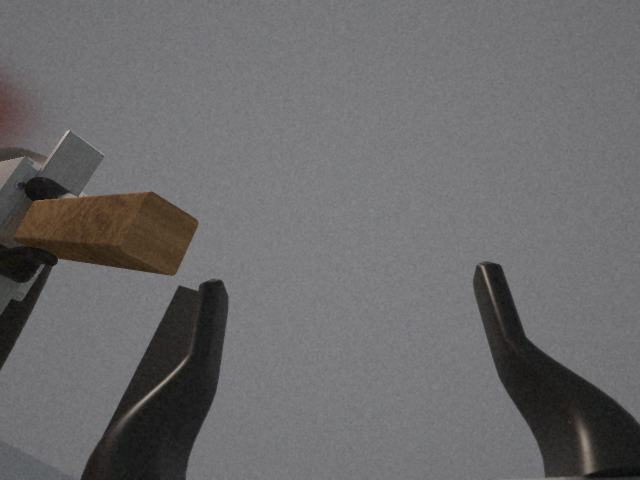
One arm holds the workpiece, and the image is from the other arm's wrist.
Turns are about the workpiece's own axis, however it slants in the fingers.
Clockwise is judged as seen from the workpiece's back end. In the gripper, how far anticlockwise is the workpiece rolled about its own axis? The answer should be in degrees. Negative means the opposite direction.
-4

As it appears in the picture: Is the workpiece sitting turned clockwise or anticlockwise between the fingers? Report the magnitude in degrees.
Anticlockwise, 4 degrees
